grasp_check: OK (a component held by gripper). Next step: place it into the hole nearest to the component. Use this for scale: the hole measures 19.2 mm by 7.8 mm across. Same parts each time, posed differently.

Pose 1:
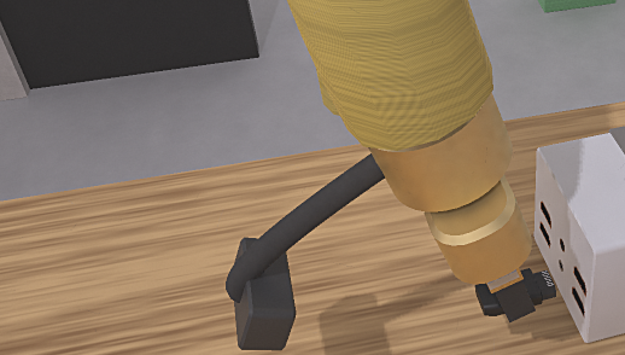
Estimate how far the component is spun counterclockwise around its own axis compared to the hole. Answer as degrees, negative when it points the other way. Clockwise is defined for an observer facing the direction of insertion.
1
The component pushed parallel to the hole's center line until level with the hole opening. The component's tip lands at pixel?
(580, 274)

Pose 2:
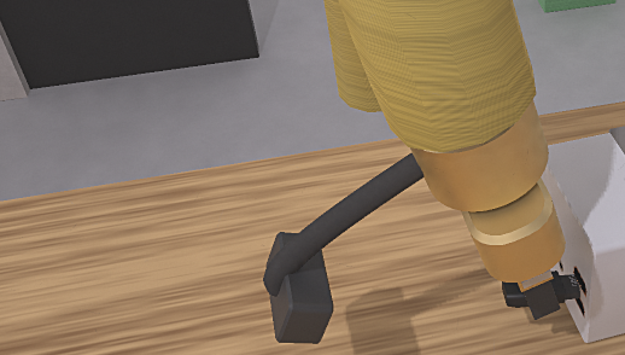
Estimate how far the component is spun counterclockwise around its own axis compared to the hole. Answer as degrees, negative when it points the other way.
15
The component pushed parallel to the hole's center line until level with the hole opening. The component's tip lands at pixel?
(579, 283)

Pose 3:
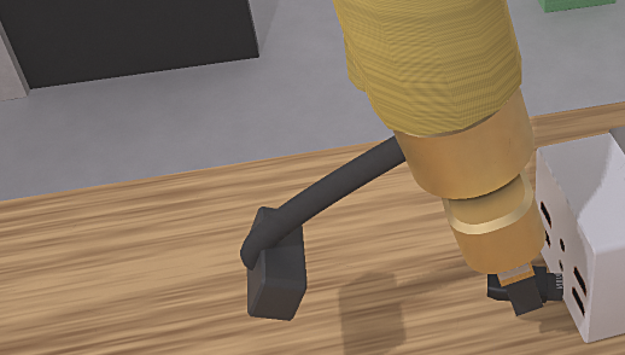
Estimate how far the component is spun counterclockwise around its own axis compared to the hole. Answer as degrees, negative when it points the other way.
2
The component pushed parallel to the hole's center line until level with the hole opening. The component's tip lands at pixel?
(582, 280)

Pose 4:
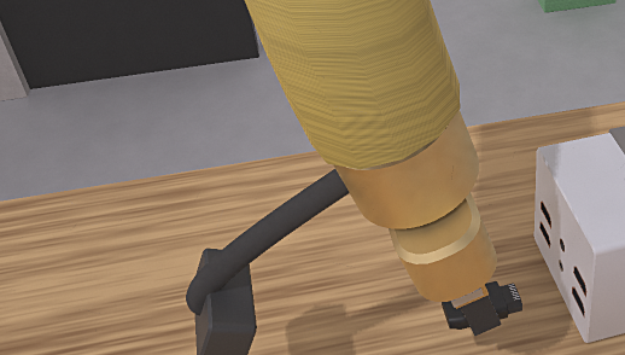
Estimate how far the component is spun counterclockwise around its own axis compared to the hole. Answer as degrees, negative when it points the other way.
0
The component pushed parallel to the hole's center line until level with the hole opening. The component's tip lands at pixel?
(580, 279)

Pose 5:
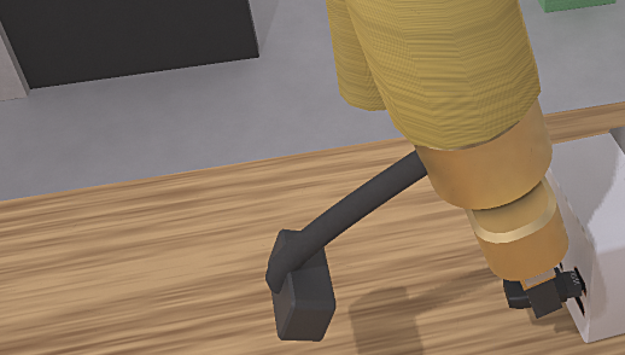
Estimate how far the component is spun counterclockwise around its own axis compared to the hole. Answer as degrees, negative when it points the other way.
7
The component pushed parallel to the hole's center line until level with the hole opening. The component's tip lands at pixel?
(579, 281)

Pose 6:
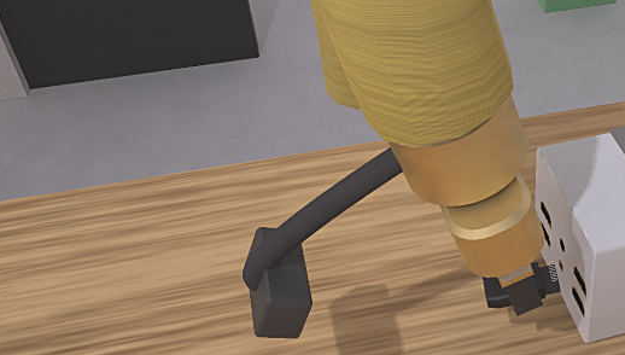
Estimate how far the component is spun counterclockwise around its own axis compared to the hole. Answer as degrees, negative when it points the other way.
0
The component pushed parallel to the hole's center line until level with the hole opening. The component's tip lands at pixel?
(577, 271)

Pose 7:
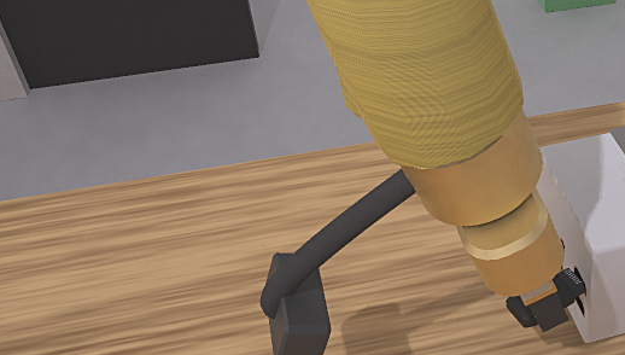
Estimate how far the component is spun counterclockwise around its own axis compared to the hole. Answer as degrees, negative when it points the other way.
-2
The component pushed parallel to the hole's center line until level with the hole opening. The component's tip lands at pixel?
(580, 277)
